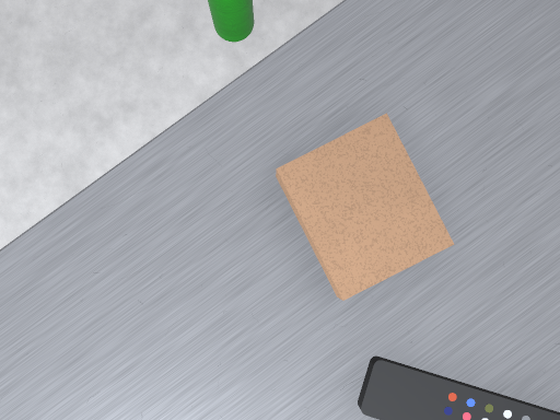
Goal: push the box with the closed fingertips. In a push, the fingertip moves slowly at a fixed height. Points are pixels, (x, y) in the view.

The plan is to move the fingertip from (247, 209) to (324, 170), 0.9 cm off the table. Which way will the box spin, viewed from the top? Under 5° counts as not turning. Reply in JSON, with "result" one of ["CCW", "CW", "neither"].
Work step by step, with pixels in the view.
In the view, it goes mostly right.
The center of mass is at (360, 208).
The push's line passes above the center of mass.
Pushing right, above the center of mass, turns it clockwise.
Answer: {"result": "CW"}
